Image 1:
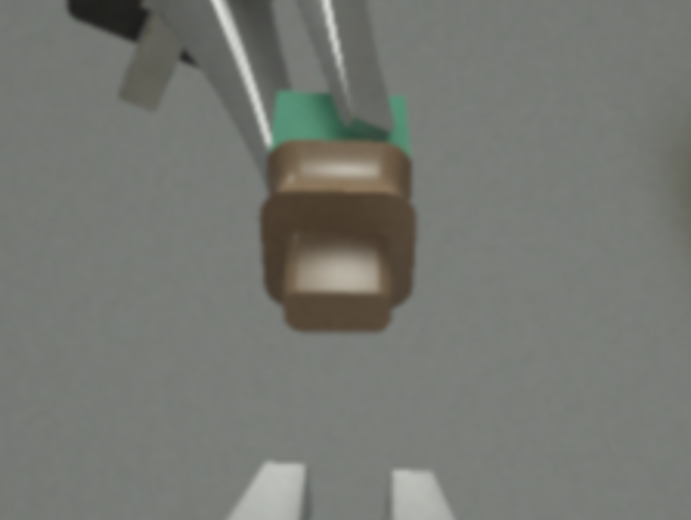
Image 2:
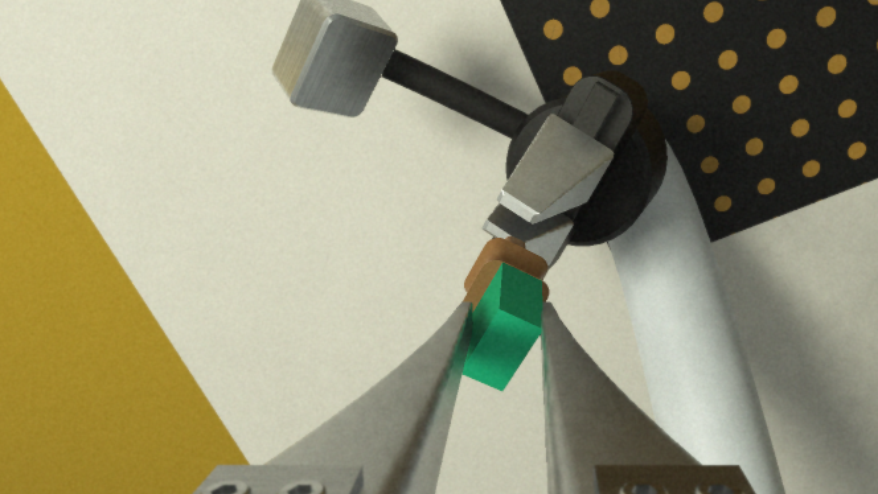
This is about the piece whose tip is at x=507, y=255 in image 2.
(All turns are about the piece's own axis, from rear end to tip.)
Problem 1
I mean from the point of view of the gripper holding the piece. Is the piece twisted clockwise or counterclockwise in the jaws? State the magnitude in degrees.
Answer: 28.5° clockwise
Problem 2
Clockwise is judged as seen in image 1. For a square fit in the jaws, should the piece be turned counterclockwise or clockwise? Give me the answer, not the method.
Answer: clockwise
